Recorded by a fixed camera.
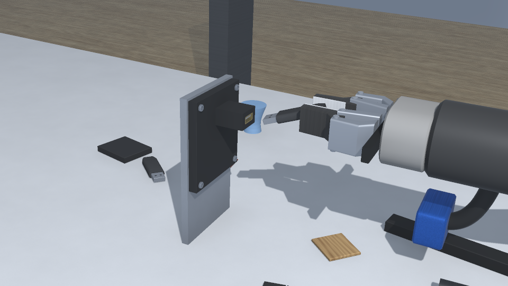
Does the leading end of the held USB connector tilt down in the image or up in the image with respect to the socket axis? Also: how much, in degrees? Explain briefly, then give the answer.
Leading end at (264, 119)
20 mm back along its center line: (287, 115)
If it were straight, that would be at (287, 124)
The difference has a component of 9.1 px up in the image
At about 1.24 px/mm, that's 9.1 / 1.24 = 7.3 mm
Its back end leans asin(7.3 / 20) = 21° that way, so its leading end points down in the image
So: down, 21°
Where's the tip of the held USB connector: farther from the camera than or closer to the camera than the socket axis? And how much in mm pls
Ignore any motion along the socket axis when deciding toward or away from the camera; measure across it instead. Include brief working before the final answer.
Leading end at (264, 119), socket at (248, 118)
Gap along the axis ≈ 9.3 mm
Pushed straight in, it lands at (254, 117)
Its miss has a component of 5.7 px farther from the camera
Scale that way ≈ 0.5 px/mm
Offset = 5.7 / 0.5 = 11.4 mm
So: farther, 11.4 mm
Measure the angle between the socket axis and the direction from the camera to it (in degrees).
66°
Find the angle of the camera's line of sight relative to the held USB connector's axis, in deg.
71°
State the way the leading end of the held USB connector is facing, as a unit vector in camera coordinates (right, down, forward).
[-0.92, 0.16, 0.34]
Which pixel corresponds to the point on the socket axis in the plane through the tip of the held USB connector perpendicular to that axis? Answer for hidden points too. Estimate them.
(259, 120)
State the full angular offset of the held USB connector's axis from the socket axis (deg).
22°
